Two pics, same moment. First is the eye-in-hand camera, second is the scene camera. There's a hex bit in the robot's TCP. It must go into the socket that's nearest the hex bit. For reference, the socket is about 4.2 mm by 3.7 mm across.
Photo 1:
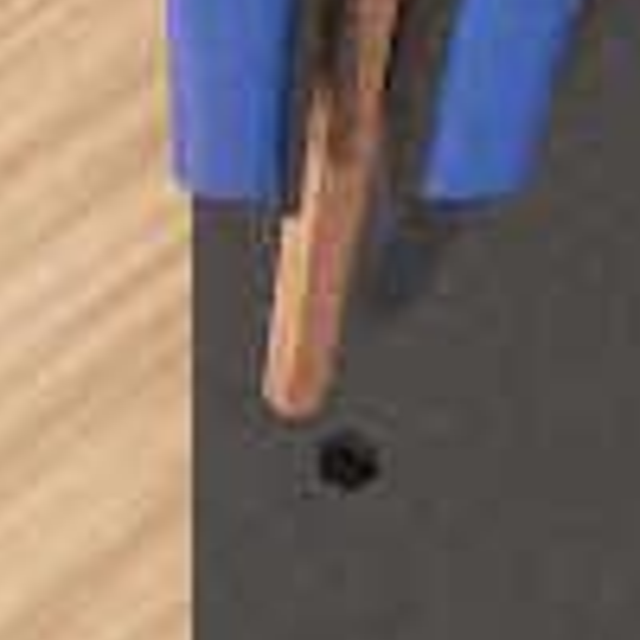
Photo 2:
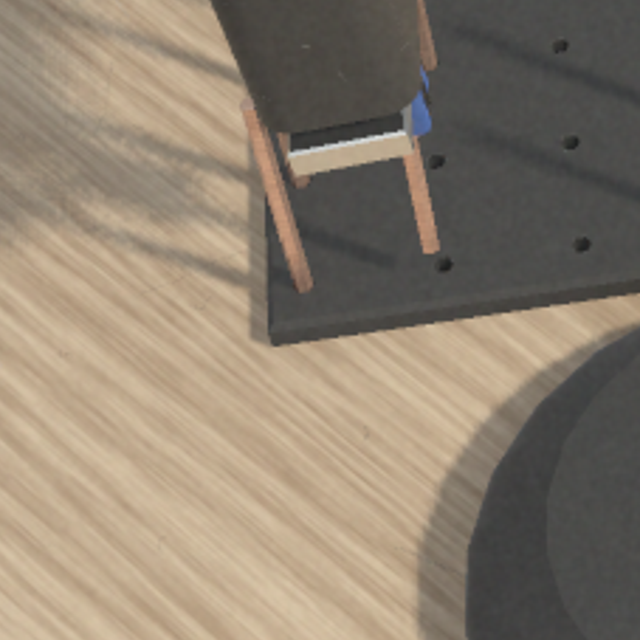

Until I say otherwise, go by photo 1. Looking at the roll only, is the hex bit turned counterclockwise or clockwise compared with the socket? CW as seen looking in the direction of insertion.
clockwise
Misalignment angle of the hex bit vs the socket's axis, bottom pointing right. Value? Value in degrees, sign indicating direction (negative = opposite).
0
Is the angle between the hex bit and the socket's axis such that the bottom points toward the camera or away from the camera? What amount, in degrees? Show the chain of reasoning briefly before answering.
Bottom at (295, 390)
30 mm back along its center line: (326, 197)
If it were straight, that would be at (325, 183)
The difference has a component of 13.3 px toward the camera
At about 20.29 px/mm, that's 13.3 / 20.29 = 0.7 mm
Its top leans asin(0.7 / 30) = 1° that way, so its bottom points away from the camera
Answer: away, 1°
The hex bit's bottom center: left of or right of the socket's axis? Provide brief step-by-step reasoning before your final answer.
Bottom at (295, 390), socket at (350, 458)
Gap along the axis ≈ 10.6 mm
Pushed straight in, it lands at (288, 442)
Its miss has a component of 64.1 px left
Scale that way ≈ 15.8 px/mm
Offset = 64.1 / 15.8 = 4.1 mm
Answer: left
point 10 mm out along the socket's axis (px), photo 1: (362, 410)
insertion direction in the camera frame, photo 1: [0.00, 0.40, 0.92]
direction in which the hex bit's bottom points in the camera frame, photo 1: [0.00, 0.38, 0.93]
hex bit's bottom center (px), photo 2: (430, 248)
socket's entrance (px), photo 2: (442, 264)
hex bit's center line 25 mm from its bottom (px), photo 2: (414, 168)
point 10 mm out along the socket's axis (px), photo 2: (435, 233)
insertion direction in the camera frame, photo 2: [0.03, 0.66, 0.75]
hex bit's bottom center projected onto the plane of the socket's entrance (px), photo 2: (438, 280)
